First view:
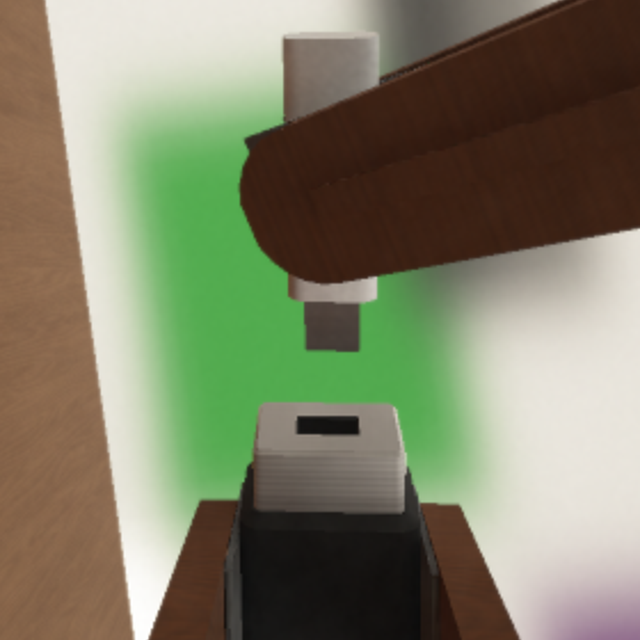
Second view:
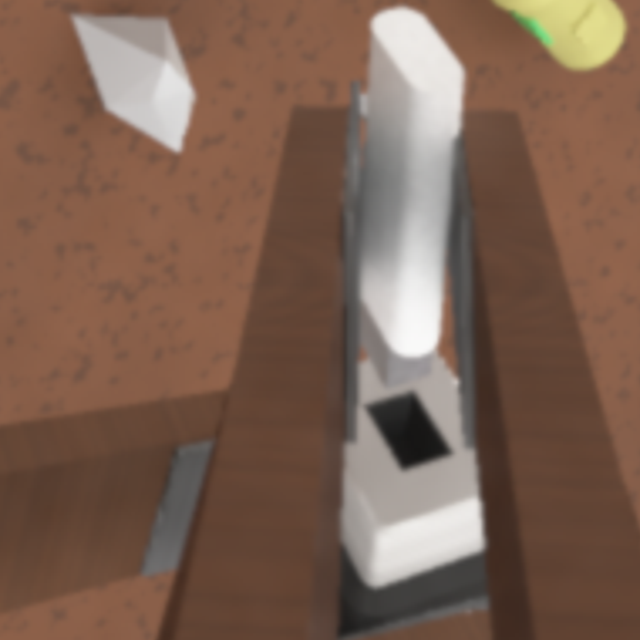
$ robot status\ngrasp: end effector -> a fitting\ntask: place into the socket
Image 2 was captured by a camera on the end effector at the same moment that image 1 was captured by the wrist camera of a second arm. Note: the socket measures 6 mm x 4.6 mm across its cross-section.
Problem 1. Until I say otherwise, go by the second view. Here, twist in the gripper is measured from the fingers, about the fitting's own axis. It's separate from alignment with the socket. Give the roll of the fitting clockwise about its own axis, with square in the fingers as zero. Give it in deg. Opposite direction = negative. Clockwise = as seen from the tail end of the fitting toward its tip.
-26
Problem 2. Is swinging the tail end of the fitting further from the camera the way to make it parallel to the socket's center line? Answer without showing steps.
yes
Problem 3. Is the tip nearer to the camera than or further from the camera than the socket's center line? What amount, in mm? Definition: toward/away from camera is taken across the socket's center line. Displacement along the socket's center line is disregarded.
nearer, 2.9 mm
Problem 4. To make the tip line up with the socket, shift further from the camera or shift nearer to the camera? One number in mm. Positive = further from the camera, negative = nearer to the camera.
2.9
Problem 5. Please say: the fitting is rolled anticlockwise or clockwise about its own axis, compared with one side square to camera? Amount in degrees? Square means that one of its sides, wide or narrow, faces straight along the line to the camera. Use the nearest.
anticlockwise, 31 degrees
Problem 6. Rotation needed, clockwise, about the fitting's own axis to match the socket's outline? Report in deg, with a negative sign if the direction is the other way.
-3
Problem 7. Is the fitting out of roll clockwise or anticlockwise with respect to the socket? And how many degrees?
clockwise, 3 degrees
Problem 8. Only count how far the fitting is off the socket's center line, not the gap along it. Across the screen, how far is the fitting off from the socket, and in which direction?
2.5 mm to the left
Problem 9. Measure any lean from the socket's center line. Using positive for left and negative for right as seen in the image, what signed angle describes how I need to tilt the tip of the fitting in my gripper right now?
6°
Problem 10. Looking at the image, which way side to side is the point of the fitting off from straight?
Right
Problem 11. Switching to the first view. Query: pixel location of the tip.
(332, 343)
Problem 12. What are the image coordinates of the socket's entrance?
(327, 425)
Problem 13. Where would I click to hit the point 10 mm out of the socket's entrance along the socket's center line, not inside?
(326, 332)
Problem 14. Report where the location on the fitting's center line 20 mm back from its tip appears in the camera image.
(331, 147)
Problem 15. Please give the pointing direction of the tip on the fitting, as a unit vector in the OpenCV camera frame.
[0.04, 0.96, 0.27]
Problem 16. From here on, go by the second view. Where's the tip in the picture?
(392, 356)
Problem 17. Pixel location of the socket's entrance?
(408, 429)
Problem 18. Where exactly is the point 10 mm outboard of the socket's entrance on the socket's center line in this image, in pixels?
(429, 338)
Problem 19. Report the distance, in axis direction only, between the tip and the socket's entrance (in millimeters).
10.1 mm
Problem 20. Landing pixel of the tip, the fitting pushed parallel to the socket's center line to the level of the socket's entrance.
(371, 448)
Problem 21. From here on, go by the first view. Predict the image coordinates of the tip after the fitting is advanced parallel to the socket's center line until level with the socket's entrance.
(333, 440)
